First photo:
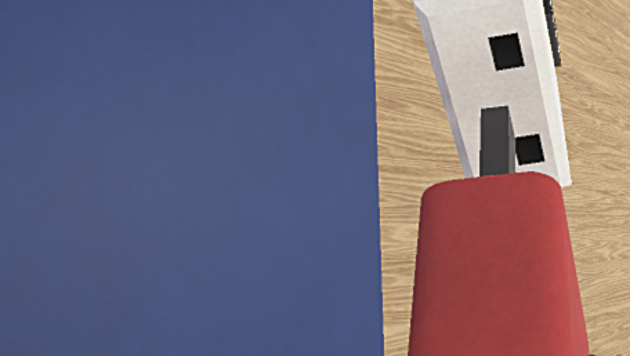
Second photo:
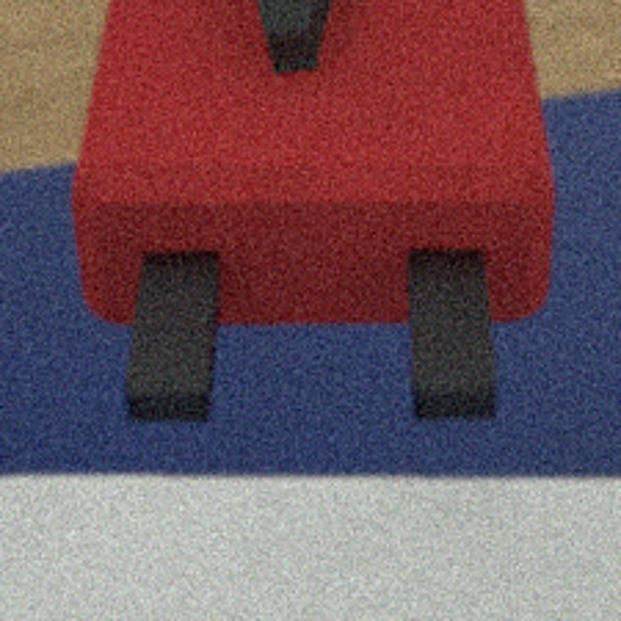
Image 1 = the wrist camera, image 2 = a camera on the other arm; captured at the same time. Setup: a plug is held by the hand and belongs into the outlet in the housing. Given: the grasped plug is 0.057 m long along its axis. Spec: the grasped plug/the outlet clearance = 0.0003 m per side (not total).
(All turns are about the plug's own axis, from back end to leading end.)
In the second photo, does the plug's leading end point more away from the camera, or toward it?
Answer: Toward

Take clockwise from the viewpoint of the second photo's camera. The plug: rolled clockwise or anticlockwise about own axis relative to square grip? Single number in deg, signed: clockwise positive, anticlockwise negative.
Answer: +8
